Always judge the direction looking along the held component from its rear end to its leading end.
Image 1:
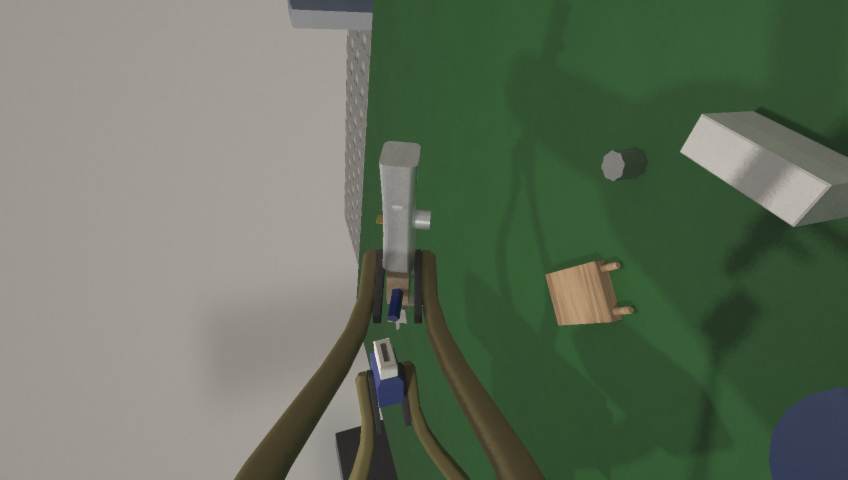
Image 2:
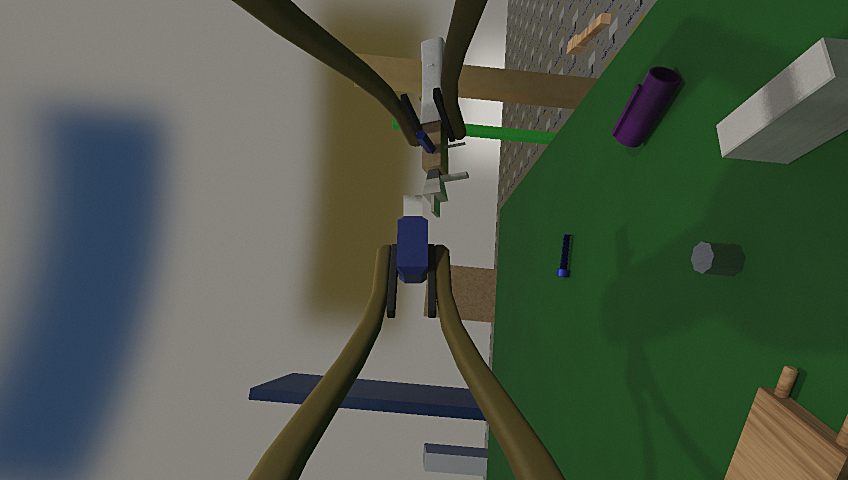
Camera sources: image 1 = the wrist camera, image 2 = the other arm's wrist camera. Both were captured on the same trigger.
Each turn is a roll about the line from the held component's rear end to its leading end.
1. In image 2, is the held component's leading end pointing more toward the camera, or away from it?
toward
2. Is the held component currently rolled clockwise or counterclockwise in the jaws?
clockwise
